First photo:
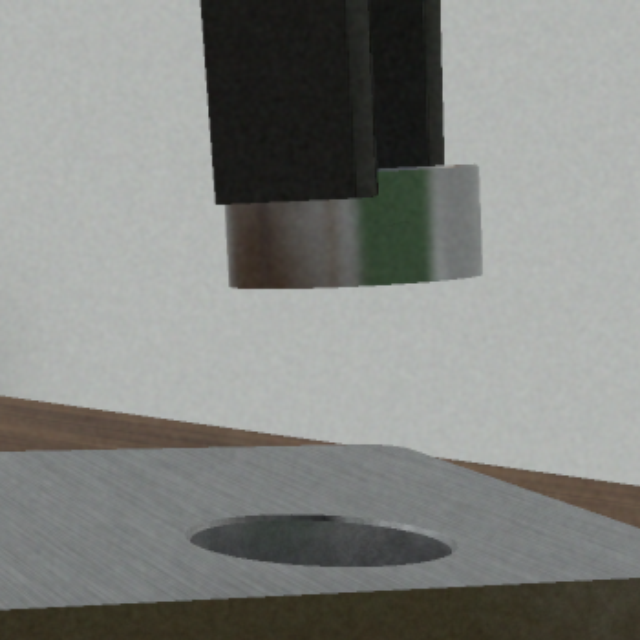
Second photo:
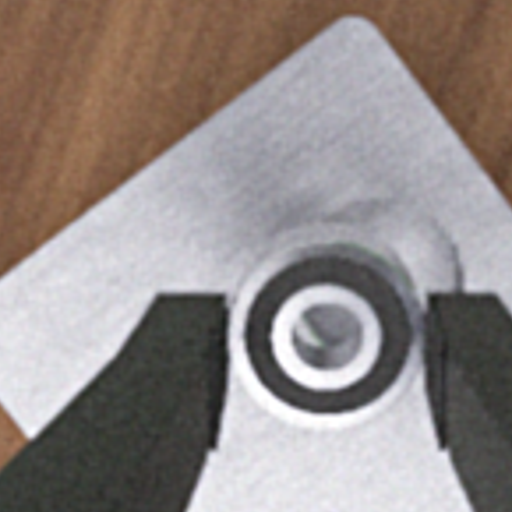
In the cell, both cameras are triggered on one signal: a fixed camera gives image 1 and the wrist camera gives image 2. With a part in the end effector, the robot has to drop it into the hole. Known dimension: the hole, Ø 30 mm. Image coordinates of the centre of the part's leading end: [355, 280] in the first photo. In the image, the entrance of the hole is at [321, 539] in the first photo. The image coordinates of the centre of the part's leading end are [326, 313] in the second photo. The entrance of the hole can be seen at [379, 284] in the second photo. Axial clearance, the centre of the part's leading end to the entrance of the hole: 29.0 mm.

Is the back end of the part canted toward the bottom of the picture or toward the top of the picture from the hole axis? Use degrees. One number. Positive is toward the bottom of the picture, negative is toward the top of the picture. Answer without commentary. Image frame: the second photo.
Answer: 5
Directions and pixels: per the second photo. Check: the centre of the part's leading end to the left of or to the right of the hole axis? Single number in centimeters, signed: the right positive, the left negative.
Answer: -0.99
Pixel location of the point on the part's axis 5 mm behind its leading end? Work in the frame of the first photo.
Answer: [353, 236]
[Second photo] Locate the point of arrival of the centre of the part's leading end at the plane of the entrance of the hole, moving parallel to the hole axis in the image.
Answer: [325, 281]
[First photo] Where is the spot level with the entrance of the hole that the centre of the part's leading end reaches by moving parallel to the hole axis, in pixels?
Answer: [344, 525]
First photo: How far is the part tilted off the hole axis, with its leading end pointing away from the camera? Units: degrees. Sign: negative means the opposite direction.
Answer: -1
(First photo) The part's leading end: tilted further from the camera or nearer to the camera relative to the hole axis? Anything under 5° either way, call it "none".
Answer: none
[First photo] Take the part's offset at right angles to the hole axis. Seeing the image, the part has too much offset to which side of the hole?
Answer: The right
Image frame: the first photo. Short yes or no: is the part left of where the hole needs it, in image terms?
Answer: No
